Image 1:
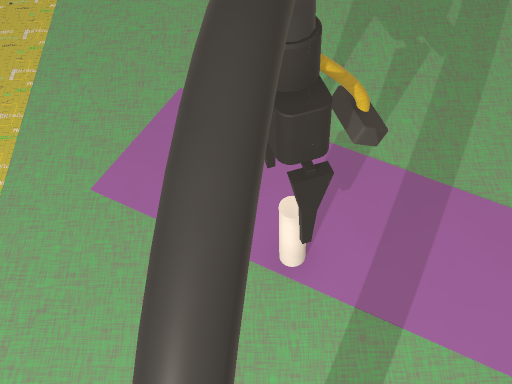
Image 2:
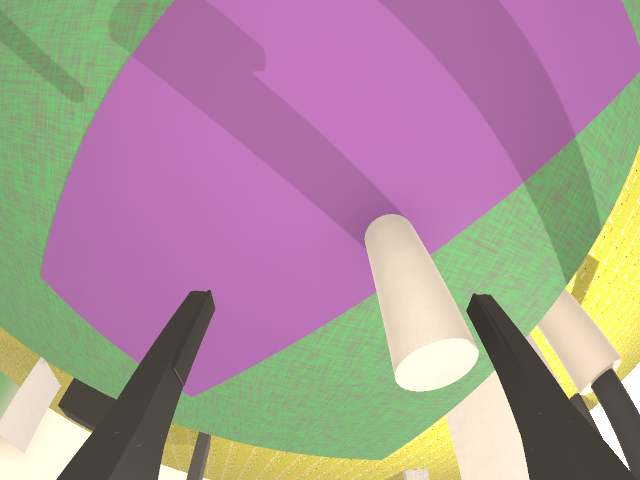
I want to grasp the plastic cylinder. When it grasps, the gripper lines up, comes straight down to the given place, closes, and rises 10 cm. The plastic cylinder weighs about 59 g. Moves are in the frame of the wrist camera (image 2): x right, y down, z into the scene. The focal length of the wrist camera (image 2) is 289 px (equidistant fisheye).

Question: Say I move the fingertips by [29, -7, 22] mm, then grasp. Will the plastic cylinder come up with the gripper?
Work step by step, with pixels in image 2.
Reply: Open fingertips: [290, 277] and [495, 277]
Their height above the table: 41 mm
Way in: clear.
The fingers overlap it by 52 mm from their tips.
Width at the pads: 29 mm
Once gripped, the pads press on it head-on.
Weight: about 59 g
Center of mass: [408, 285], 0 mm horizontally from the middle of where it's gripped
The pads can hold that.
Answer: Yes

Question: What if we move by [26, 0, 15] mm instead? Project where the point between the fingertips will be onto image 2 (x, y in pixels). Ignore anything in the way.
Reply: [401, 295]

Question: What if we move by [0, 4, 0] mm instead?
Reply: [345, 315]
